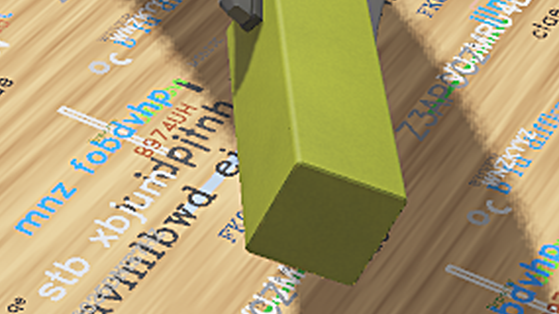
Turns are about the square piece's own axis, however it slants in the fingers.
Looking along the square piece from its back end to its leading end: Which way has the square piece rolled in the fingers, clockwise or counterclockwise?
clockwise
